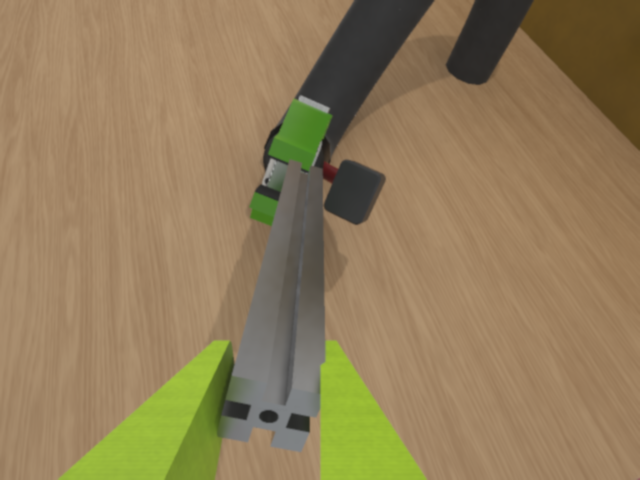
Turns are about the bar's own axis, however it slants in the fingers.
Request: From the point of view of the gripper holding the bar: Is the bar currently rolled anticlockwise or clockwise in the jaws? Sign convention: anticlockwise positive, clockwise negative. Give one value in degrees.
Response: -17
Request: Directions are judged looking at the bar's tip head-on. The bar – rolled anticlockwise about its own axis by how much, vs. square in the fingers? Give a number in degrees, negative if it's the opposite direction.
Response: 17
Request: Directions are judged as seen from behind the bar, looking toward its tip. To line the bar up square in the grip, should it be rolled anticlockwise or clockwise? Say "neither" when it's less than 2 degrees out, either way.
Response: anticlockwise
